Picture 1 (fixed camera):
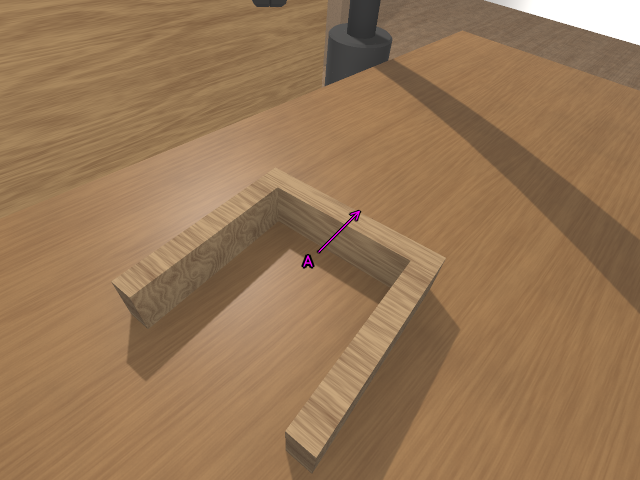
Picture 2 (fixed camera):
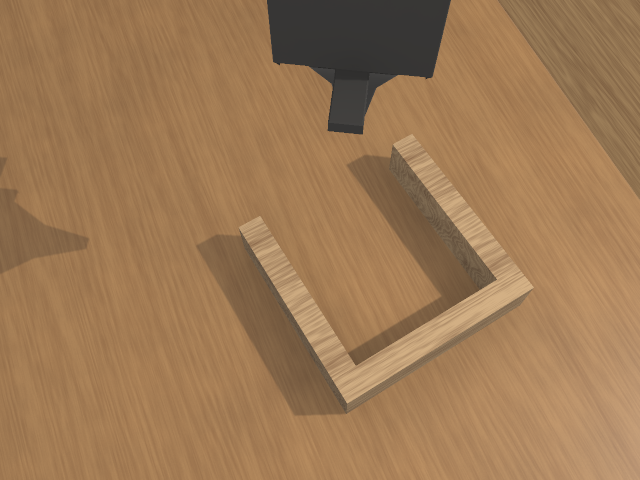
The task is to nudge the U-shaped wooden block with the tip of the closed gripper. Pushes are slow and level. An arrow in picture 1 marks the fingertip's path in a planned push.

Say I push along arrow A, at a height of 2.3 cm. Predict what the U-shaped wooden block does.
It slides along with almost no turn.
